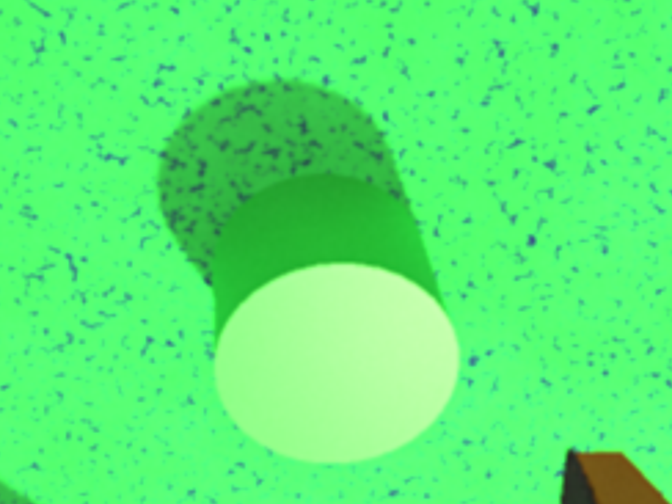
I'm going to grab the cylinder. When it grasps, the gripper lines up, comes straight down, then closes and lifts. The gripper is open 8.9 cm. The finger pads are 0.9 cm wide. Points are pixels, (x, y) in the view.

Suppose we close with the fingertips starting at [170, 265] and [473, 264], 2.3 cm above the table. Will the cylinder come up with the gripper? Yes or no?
Yes
